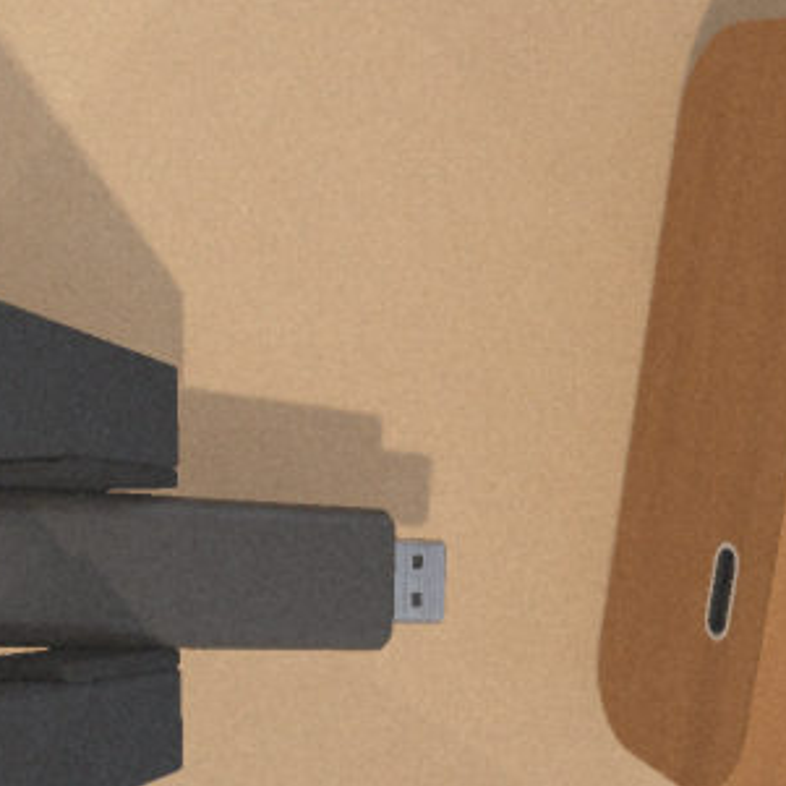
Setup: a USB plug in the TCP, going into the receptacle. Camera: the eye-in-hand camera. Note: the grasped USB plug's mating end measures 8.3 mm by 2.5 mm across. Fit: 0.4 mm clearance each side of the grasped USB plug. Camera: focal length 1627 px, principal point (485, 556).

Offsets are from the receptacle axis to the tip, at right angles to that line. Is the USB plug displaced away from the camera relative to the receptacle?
Yes

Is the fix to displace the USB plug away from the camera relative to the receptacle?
No

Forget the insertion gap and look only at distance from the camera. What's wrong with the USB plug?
Too far from the camera.

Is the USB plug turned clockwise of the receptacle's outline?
No.

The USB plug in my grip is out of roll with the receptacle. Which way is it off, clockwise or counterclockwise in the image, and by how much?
Counterclockwise, by 15°.

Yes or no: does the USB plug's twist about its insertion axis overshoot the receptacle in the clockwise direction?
No

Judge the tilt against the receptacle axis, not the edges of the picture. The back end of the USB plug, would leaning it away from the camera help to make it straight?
Yes

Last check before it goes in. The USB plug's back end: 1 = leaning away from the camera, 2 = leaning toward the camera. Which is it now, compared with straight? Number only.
2
